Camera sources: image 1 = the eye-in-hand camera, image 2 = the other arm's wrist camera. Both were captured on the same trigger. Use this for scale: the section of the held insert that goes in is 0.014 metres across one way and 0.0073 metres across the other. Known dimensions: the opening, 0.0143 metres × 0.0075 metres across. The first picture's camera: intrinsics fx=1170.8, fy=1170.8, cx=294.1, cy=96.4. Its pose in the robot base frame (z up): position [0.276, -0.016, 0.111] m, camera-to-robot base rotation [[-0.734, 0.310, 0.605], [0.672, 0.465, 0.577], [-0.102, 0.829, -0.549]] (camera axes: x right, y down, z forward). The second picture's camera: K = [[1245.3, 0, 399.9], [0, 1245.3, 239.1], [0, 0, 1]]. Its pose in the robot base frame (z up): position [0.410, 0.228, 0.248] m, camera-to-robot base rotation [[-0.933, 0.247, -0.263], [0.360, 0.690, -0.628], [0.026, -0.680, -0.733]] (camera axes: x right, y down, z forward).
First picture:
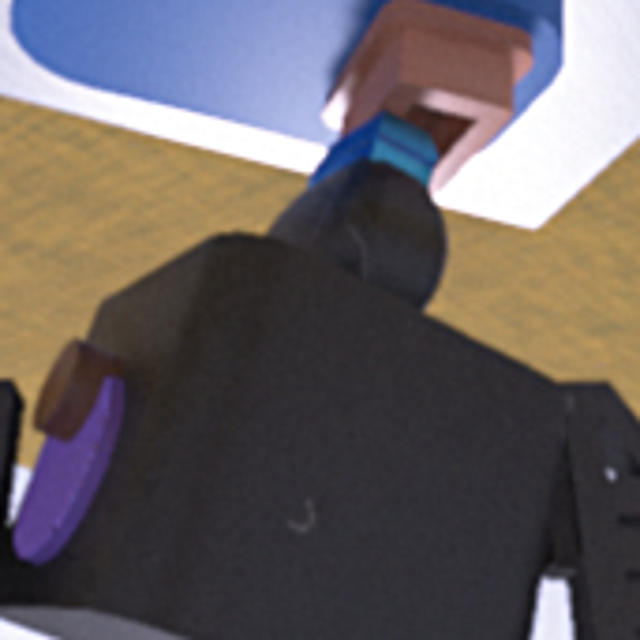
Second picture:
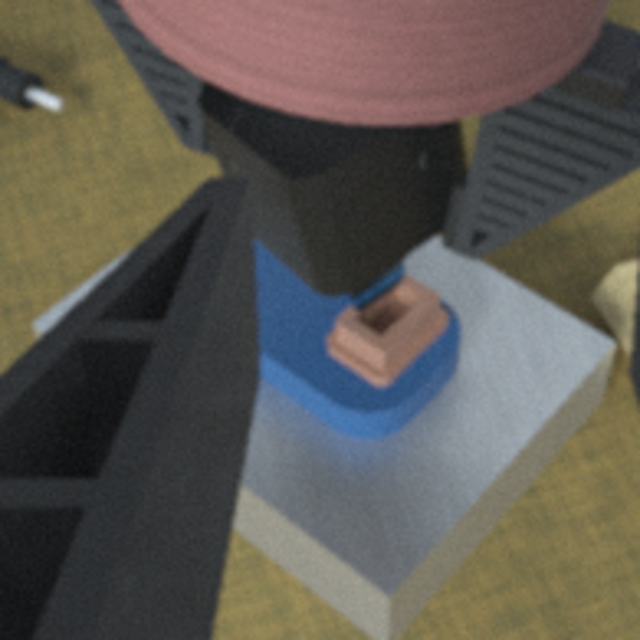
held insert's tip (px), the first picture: (379, 138)
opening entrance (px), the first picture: (420, 142)
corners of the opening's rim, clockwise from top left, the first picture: (413, 101), (479, 119), (426, 179), (366, 164)
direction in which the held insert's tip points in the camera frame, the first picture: [0.27, -0.81, 0.51]
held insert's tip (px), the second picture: (372, 291)
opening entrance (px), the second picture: (388, 307)
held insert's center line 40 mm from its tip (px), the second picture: (339, 152)
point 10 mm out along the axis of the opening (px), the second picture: (389, 277)
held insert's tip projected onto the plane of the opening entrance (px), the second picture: (372, 295)
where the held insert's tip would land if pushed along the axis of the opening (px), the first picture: (380, 129)
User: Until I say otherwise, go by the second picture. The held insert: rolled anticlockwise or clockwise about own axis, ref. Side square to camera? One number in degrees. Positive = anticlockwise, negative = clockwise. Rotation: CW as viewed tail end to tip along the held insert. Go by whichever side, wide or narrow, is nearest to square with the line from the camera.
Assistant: 28
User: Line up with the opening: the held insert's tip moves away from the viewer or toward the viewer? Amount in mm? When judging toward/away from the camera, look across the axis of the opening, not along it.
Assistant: toward, 3 mm
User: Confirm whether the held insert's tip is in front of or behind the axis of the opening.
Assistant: behind
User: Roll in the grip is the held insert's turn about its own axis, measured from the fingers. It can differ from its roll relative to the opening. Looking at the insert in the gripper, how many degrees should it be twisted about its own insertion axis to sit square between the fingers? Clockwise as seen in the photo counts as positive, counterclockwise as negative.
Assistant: -29°
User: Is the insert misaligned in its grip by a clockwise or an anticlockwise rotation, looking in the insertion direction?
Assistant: Clockwise
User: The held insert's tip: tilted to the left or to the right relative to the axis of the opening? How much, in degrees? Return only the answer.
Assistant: right, 10 deg
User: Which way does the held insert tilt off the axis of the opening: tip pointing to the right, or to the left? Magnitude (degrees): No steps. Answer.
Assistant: right, 10 deg
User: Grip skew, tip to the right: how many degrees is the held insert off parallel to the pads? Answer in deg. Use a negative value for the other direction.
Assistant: 16
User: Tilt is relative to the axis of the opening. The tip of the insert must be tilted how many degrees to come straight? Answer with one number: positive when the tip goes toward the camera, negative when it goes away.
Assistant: -2°
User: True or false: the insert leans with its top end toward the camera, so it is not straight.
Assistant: False
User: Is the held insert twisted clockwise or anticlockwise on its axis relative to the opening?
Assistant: clockwise
